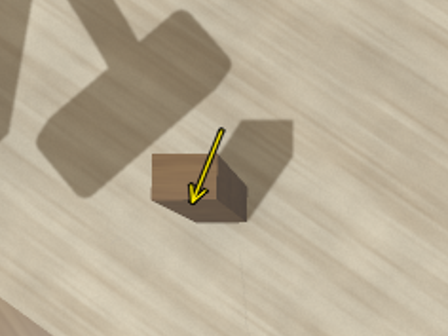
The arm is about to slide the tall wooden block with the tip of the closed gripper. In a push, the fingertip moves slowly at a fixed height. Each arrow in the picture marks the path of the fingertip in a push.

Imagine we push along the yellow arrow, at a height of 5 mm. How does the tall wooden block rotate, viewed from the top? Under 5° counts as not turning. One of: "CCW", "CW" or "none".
CCW
